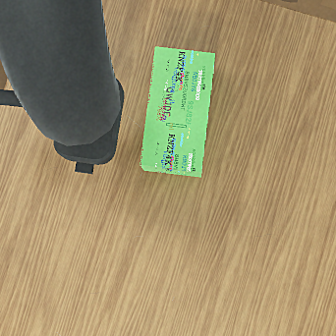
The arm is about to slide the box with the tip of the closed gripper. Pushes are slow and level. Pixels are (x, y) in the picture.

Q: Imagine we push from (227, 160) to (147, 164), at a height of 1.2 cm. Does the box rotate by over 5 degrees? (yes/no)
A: yes
